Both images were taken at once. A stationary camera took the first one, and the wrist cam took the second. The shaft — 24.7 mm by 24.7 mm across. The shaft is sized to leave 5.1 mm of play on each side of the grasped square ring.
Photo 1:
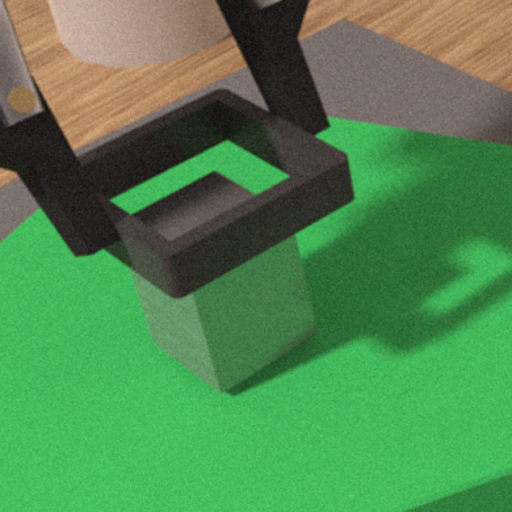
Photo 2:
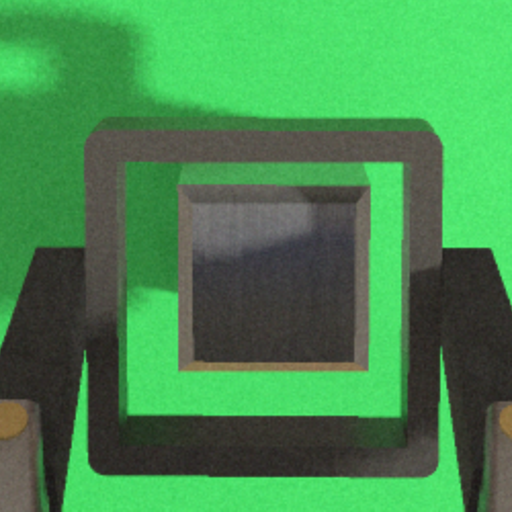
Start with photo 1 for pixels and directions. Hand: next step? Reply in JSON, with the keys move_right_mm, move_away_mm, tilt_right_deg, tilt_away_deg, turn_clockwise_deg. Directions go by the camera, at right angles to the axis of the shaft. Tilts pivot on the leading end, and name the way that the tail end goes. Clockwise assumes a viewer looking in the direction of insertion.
{"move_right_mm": -1.3, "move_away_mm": -0.4, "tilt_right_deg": -1, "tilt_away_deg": 0, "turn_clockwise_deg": 0}
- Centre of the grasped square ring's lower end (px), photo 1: (206, 207)
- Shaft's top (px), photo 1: (200, 211)
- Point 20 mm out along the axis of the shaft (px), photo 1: (177, 123)
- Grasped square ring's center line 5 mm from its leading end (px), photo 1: (201, 185)
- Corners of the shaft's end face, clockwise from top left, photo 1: (127, 216), (213, 170), (274, 206), (186, 256)
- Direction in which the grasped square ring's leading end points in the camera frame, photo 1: [0.06, 0.77, 0.63]
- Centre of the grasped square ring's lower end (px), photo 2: (263, 282)
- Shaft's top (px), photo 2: (274, 283)
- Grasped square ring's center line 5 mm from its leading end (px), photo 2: (263, 294)
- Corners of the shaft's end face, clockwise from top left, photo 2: (192, 203), (355, 204), (354, 362), (193, 361)
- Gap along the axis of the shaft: 0.4 mm
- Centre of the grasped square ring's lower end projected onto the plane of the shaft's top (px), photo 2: (263, 281)
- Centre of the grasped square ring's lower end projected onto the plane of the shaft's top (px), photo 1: (207, 209)
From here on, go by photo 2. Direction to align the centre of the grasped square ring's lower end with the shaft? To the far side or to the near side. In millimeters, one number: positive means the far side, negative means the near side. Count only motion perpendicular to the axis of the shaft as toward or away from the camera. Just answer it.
0.2
